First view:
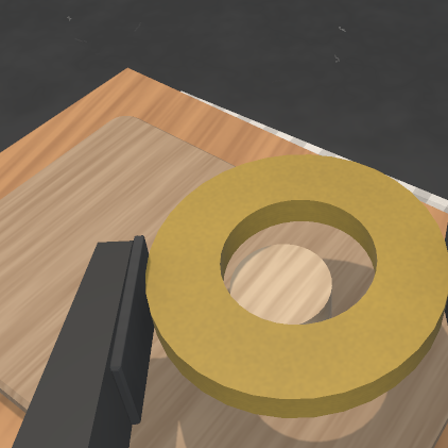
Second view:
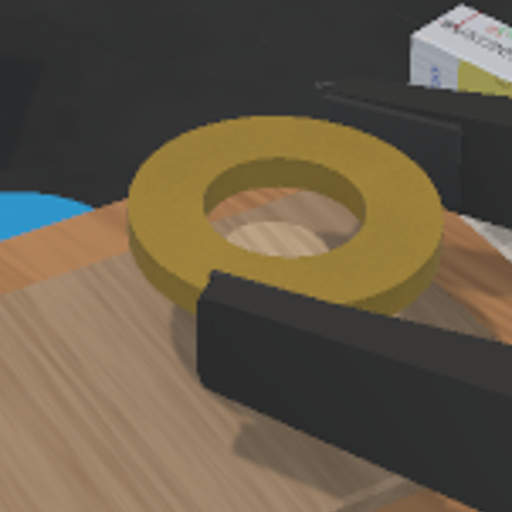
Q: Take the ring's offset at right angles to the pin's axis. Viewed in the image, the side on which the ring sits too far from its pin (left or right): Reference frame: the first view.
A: Right
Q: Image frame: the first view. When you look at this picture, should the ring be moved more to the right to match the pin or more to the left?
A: left
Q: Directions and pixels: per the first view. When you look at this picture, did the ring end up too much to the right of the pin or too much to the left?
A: right
